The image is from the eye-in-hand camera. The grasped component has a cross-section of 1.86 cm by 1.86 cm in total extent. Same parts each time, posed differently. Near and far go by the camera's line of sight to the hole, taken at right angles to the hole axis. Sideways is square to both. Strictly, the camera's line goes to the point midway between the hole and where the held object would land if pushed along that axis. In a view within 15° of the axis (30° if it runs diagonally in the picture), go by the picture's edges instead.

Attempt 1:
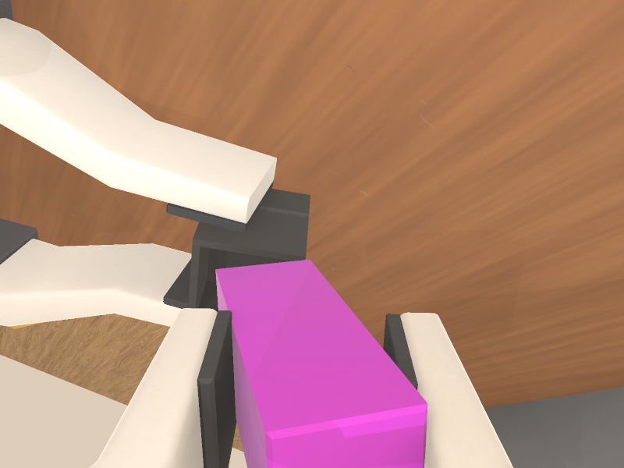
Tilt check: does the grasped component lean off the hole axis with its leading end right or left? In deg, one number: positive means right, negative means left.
-13
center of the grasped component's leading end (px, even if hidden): (265, 307)
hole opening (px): (243, 291)

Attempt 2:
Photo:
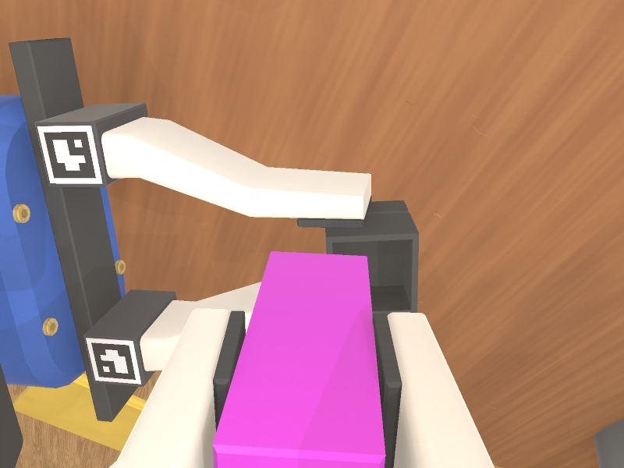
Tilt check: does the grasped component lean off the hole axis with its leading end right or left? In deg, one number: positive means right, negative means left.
3
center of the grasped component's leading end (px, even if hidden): (317, 294)
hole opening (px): (372, 277)

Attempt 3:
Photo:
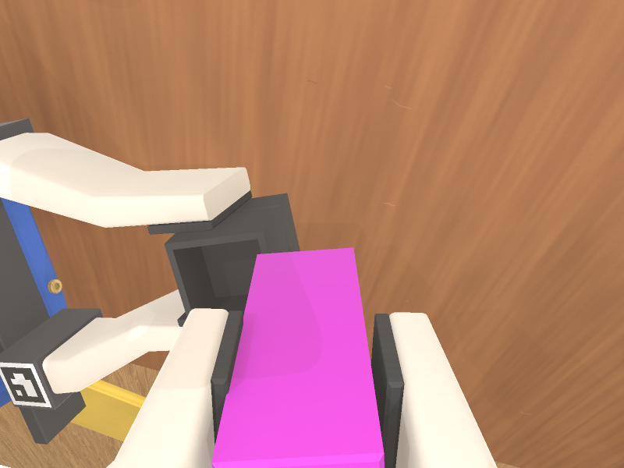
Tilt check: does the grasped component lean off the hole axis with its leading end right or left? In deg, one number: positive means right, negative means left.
-8
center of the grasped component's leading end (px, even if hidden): (309, 291)
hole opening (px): (225, 285)

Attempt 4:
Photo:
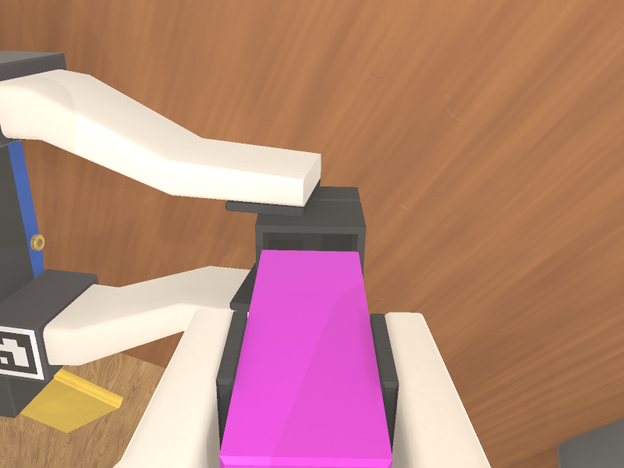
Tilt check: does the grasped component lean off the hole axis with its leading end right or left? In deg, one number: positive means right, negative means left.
0
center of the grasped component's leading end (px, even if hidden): (309, 291)
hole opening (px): (309, 275)

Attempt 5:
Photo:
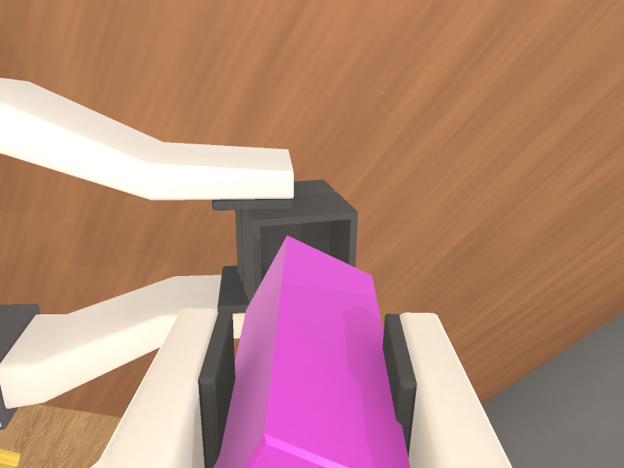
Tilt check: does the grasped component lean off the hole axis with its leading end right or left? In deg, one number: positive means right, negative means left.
15
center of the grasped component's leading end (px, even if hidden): (308, 291)
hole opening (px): (305, 265)

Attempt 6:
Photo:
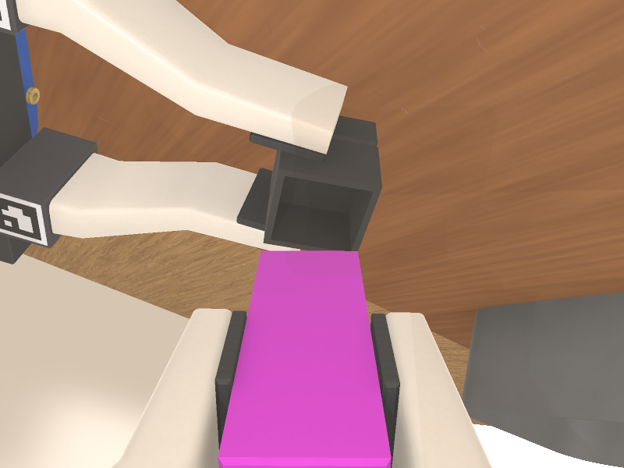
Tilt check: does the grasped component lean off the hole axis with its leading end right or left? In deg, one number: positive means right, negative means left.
-1
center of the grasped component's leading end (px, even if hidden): (309, 291)
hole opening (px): (319, 216)
